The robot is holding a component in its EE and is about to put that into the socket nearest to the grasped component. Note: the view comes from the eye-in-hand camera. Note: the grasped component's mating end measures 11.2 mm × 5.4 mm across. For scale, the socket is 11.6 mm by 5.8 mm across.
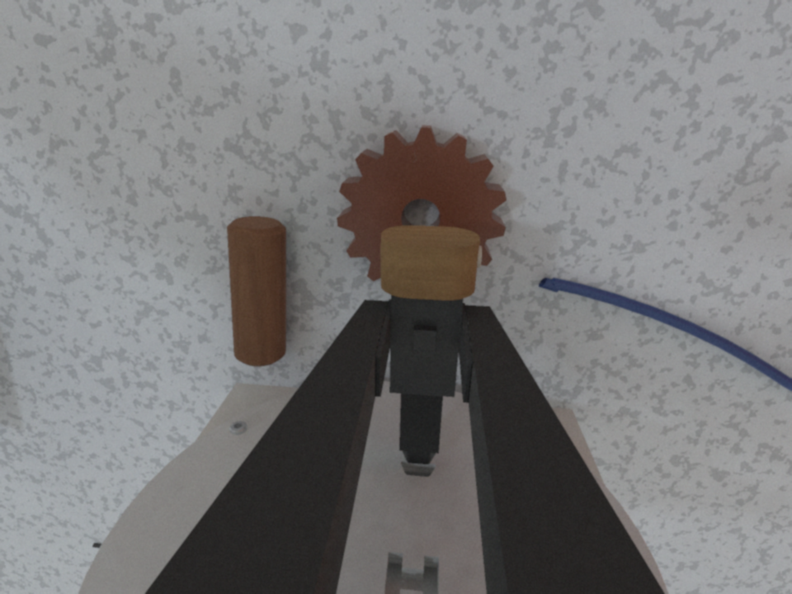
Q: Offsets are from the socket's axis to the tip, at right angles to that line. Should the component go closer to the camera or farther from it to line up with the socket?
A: Closer
